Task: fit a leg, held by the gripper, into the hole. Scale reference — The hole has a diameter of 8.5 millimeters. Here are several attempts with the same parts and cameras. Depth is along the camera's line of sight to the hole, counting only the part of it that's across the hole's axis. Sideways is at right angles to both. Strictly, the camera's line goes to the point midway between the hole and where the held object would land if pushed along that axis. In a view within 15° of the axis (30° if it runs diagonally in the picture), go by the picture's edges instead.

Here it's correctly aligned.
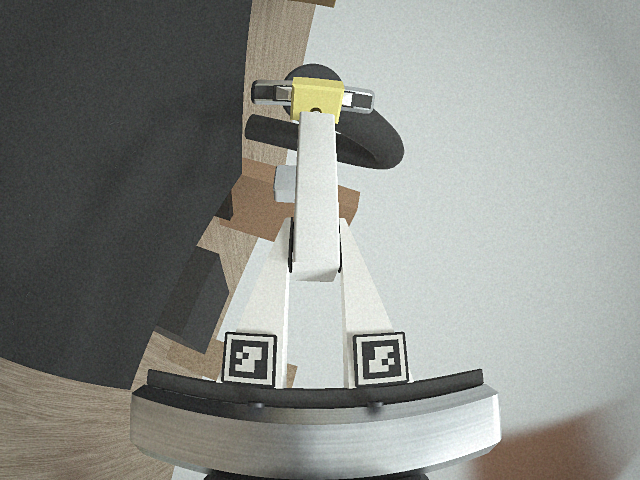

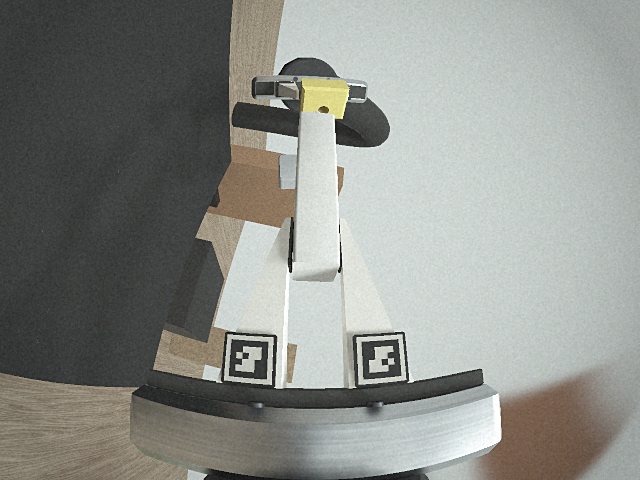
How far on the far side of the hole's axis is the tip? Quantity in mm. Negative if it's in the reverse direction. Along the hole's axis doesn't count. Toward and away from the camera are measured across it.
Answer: -11.2
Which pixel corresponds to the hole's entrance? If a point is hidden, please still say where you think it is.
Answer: (323, 110)
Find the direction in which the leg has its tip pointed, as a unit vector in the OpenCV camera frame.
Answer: [-0.01, -0.84, 0.54]

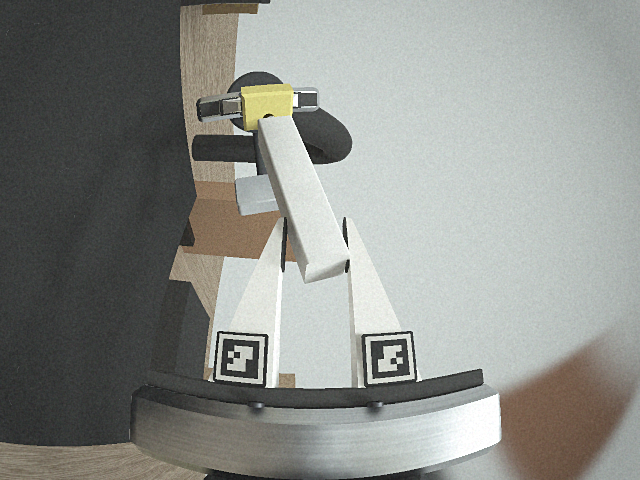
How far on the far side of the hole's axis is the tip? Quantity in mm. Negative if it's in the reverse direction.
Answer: -0.7
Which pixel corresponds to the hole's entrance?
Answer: (268, 118)
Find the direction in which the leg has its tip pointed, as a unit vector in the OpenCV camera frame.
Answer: [-0.31, -0.80, 0.51]

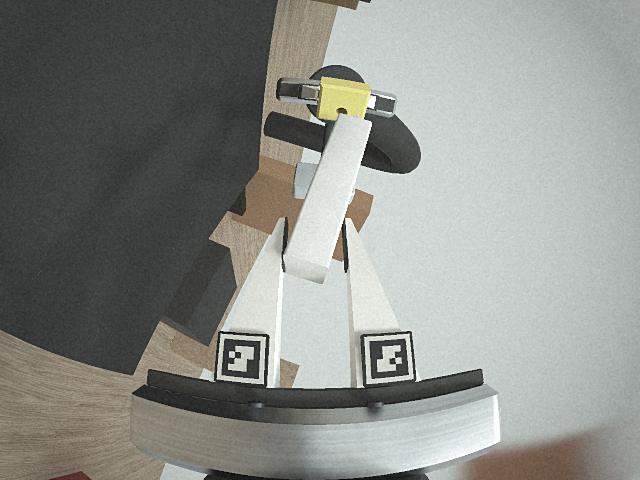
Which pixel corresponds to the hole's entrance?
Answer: (341, 112)
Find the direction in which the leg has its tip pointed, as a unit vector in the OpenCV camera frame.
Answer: [0.27, -0.81, 0.53]

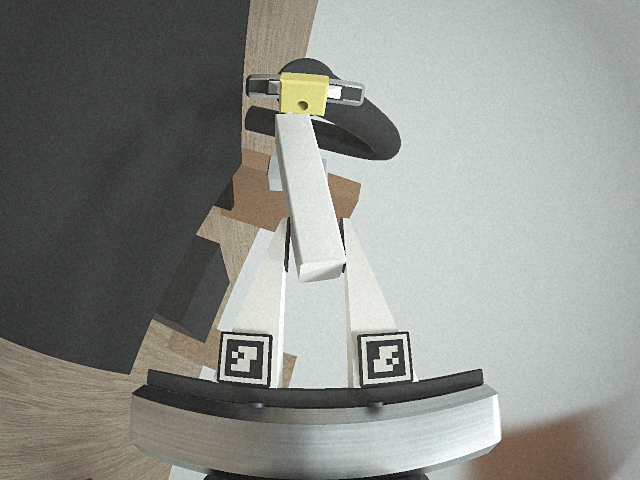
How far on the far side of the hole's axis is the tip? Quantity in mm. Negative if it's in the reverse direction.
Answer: -0.5
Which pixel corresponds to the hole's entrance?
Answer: (302, 105)
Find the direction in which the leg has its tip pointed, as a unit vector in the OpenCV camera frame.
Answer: [-0.19, -0.83, 0.52]

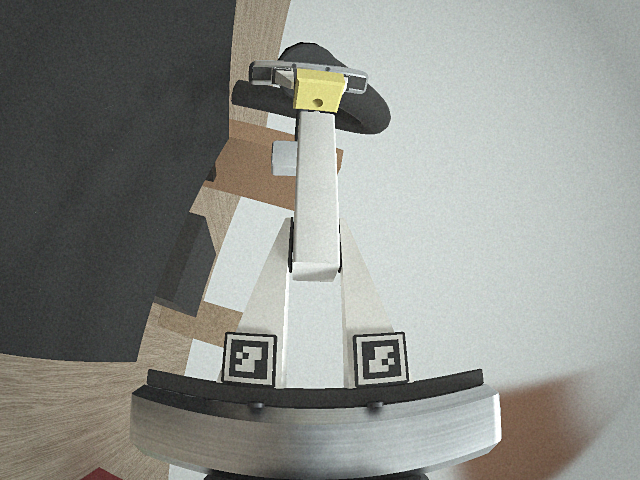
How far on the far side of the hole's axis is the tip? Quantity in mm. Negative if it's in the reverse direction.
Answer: -5.1
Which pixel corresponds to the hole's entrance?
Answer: (317, 103)
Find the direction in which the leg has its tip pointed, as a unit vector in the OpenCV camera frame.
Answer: [-0.01, -0.84, 0.54]

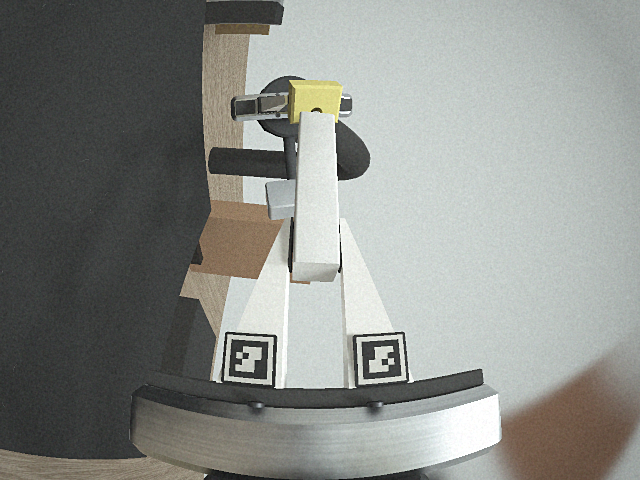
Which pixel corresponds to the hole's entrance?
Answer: (316, 113)
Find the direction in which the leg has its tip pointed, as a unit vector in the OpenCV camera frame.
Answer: [-0.01, -0.84, 0.54]

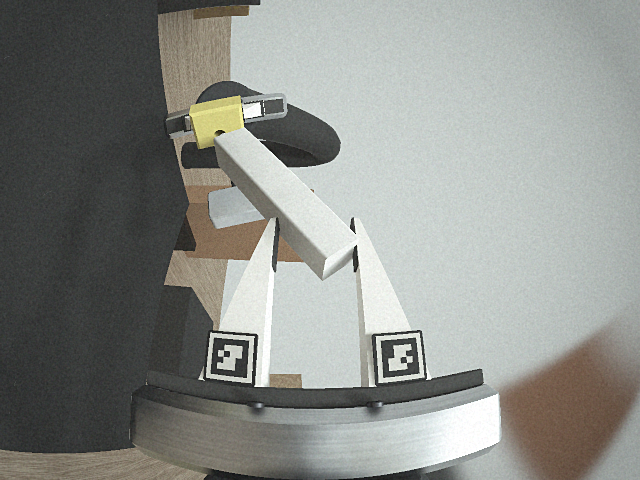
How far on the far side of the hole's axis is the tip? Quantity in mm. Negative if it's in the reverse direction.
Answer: -0.6
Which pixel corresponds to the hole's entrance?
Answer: (220, 135)
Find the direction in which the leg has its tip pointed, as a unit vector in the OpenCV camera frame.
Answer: [-0.62, -0.65, 0.44]
